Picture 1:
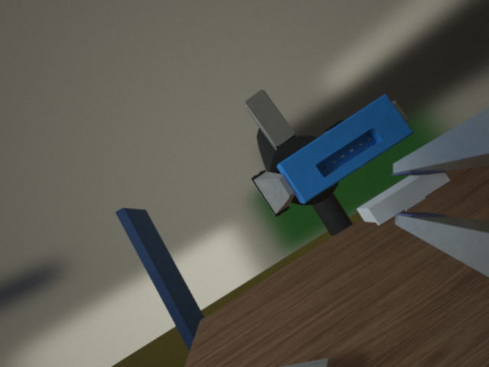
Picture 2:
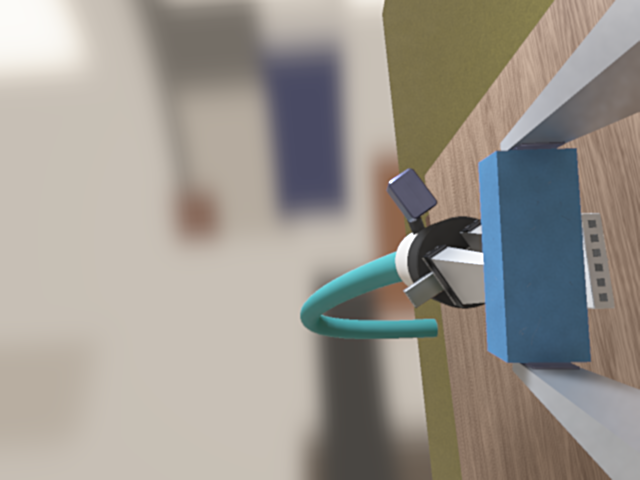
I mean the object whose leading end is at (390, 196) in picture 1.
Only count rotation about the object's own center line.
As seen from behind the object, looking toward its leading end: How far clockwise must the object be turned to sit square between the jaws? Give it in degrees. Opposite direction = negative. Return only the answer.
31
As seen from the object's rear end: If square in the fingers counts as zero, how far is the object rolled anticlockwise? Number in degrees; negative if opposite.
31
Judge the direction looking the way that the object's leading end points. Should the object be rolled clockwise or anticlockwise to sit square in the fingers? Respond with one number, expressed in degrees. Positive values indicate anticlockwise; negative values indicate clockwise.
-31
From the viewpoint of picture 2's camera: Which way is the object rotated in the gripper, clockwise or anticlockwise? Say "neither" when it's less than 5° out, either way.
Clockwise
